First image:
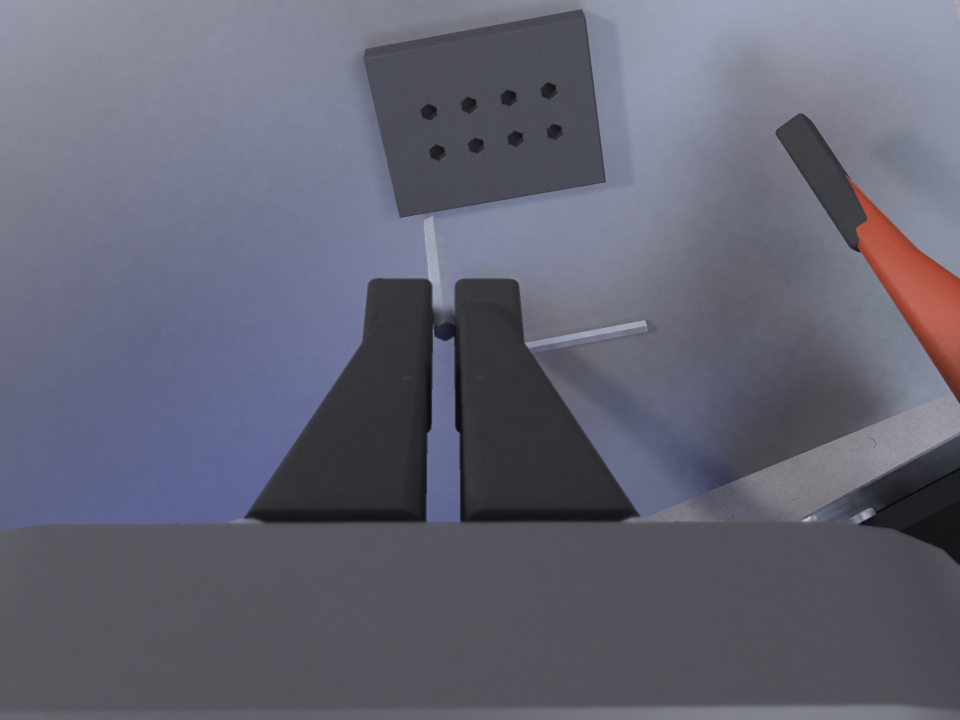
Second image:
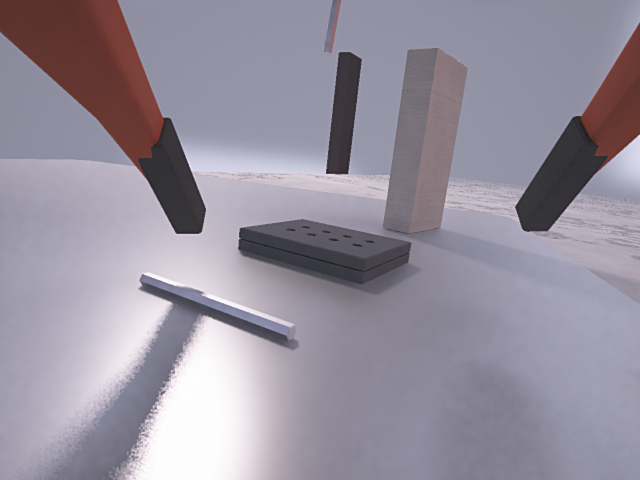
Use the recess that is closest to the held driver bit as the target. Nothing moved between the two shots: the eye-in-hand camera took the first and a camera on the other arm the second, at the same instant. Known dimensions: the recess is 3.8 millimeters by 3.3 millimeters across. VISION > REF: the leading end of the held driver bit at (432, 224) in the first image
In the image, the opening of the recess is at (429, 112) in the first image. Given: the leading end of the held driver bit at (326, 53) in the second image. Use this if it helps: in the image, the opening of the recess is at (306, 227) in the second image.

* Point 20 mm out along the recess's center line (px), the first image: (428, 143)
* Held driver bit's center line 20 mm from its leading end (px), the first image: (437, 267)
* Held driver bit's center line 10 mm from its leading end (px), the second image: (332, 22)
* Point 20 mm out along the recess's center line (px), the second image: (311, 173)
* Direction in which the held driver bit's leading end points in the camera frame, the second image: [-0.19, 0.96, 0.20]
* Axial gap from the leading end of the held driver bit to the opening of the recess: 61.4 mm
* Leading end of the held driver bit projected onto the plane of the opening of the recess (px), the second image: (308, 227)
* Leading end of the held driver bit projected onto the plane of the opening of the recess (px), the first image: (435, 111)

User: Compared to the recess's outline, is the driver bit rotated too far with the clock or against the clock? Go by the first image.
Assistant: with

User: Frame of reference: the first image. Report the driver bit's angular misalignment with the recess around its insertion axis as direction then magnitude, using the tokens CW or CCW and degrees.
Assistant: CW 11

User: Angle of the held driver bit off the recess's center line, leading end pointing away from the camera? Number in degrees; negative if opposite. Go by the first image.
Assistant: 4

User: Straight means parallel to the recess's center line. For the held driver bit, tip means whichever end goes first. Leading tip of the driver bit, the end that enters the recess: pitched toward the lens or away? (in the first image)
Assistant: Away

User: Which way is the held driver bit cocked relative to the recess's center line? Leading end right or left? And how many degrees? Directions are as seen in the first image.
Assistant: Left, 3°

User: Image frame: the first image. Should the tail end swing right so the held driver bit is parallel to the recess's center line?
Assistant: No

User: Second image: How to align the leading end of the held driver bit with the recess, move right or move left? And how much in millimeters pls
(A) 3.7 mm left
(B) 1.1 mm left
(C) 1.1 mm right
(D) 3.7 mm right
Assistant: B
